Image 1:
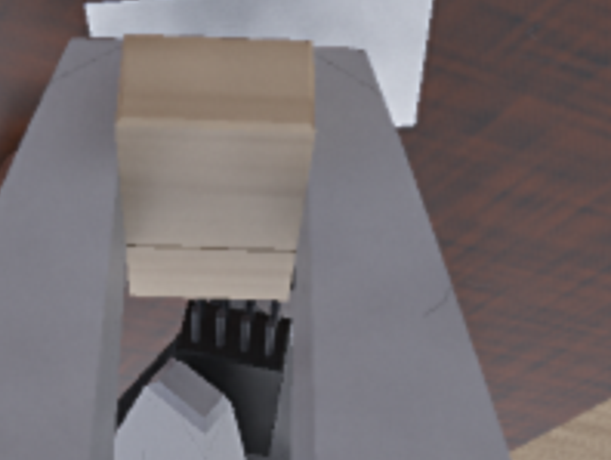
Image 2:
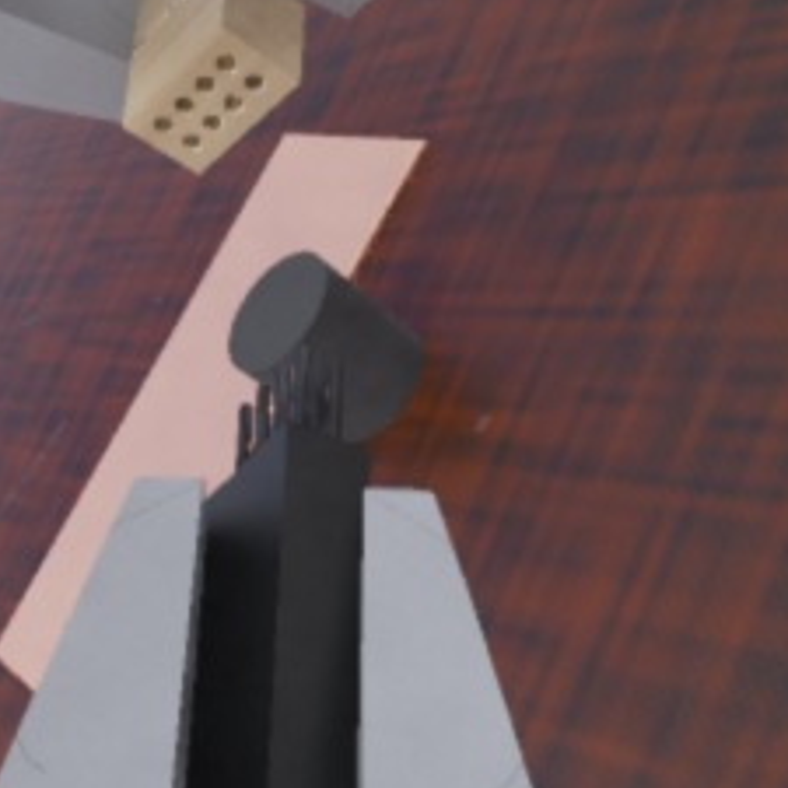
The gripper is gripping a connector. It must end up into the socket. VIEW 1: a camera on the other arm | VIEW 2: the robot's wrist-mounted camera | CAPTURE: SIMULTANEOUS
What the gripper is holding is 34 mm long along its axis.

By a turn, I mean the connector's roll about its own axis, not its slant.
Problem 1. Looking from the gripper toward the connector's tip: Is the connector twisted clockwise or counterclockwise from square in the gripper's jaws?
Clockwise

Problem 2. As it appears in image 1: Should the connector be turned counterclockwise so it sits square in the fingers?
No

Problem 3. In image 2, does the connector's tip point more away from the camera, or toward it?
Away

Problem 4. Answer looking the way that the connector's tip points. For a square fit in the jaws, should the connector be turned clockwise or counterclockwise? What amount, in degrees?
28 deg counterclockwise
